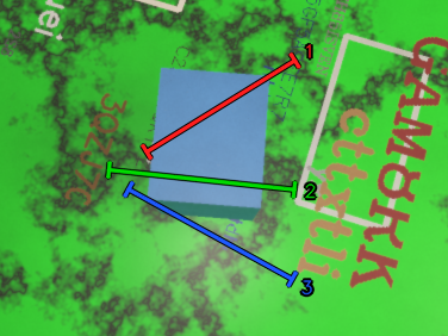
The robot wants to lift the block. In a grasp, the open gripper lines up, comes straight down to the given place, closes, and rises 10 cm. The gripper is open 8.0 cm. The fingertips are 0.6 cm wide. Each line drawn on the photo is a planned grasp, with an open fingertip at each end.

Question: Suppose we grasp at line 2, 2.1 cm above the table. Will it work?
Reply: Yes.
